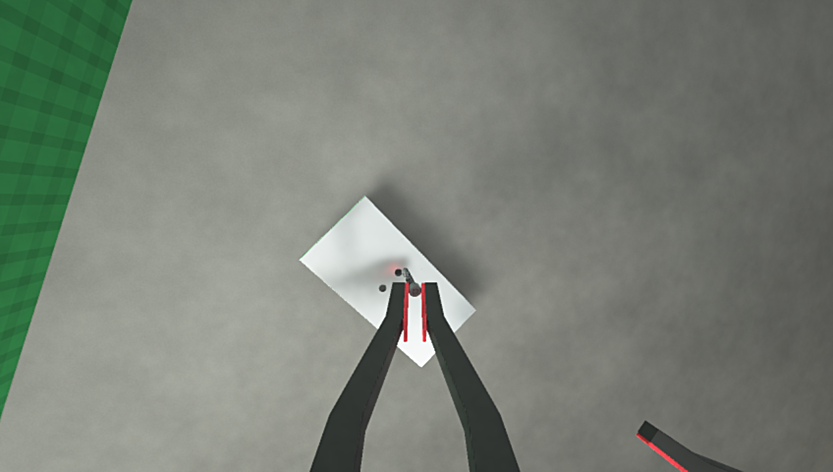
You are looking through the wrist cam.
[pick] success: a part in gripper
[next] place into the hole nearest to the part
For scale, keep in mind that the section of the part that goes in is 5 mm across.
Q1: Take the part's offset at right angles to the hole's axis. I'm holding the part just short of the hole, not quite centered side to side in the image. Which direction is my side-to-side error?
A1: Rightward.

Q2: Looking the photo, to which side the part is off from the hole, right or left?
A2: Right

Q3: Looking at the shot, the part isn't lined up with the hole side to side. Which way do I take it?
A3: Left

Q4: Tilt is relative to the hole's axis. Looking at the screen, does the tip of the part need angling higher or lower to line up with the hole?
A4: Lower

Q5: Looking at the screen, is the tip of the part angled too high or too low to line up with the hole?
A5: Too high

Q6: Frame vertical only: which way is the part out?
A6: Toward the top
